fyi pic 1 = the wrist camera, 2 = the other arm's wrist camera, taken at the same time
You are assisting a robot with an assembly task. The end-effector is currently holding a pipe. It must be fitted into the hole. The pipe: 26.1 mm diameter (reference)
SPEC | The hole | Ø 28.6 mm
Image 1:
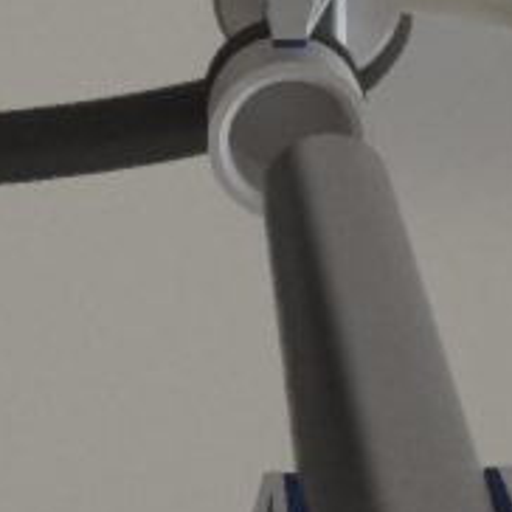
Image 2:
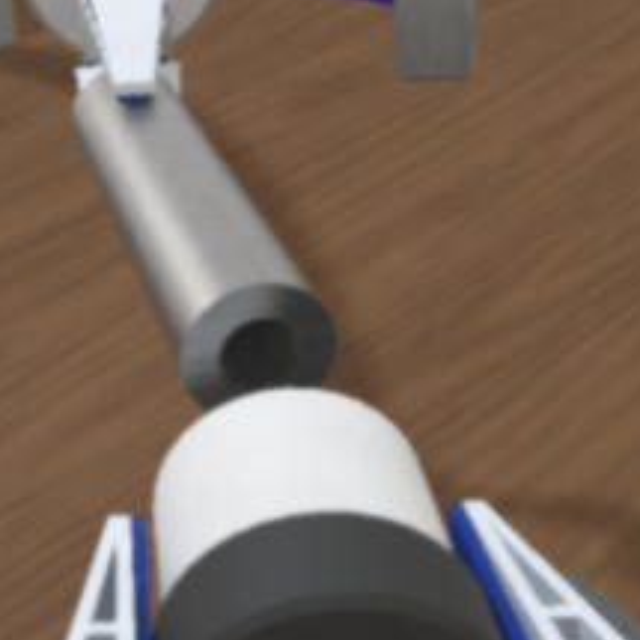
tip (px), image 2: (258, 354)
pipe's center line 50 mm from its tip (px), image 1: (357, 336)
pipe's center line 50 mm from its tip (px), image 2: (186, 225)
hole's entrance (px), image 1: (291, 143)
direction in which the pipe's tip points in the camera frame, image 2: [0.15, 0.43, -0.89]
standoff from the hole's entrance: 33.1 mm
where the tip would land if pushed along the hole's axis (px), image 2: (285, 474)

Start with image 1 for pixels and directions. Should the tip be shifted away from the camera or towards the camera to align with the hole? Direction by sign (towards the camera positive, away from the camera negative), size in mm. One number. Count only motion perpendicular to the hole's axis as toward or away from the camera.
1.3
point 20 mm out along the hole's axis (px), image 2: (270, 425)

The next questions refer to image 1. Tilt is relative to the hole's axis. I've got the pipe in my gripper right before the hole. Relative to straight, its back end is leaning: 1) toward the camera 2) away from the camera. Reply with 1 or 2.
2

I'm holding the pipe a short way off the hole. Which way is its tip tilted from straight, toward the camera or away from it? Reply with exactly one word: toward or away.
toward
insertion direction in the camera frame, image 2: [-0.02, 0.43, -0.90]
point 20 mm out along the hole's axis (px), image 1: (296, 171)
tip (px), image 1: (325, 192)
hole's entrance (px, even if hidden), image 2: (287, 503)
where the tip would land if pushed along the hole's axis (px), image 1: (313, 144)

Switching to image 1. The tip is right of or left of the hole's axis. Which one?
right

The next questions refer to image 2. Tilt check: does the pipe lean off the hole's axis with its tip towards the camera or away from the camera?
away

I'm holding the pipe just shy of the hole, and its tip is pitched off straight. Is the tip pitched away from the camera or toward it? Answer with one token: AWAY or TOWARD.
AWAY
